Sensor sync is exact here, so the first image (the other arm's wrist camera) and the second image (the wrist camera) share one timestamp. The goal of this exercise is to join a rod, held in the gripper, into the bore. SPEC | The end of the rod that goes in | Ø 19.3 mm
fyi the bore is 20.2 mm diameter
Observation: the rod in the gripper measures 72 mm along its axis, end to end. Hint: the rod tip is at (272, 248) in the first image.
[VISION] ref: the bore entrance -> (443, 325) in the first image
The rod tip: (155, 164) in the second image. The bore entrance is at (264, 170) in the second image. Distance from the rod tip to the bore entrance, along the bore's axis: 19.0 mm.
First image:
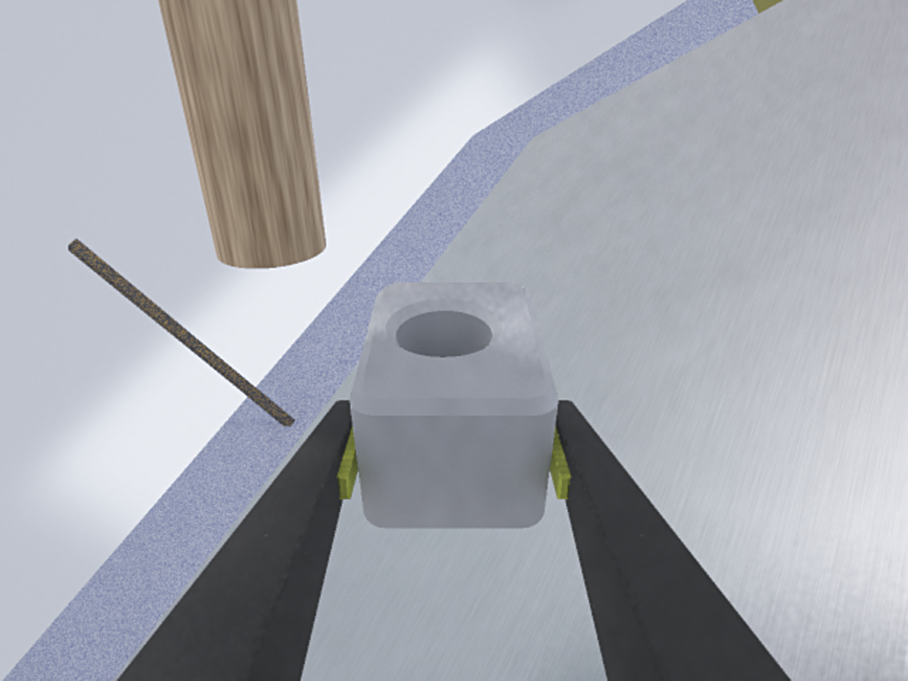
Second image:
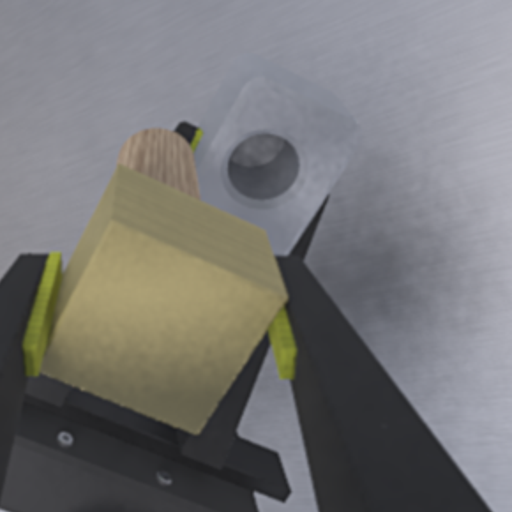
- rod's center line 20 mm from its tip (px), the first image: (252, 132)
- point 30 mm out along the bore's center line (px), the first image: (442, 180)
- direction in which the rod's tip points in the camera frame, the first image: [0.00, 0.87, 0.50]
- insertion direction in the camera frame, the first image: [0.00, 0.85, 0.52]
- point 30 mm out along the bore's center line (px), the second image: (281, 219)
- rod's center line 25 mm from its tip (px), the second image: (156, 207)
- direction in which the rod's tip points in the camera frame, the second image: [0.02, -0.38, 0.93]
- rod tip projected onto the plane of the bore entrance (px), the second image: (156, 138)
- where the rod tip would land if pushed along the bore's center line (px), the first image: (288, 337)
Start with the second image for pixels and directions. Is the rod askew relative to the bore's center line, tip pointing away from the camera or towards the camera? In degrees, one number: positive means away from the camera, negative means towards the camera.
1
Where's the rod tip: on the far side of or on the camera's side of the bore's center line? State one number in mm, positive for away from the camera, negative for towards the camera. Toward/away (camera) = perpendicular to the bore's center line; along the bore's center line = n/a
-14.9
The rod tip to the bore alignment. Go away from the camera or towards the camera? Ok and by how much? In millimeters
14.9 mm away
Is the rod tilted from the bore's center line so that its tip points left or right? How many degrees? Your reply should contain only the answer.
1° left
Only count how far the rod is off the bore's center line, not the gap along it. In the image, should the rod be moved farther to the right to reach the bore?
Yes
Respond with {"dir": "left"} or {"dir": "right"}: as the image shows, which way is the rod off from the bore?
{"dir": "left"}
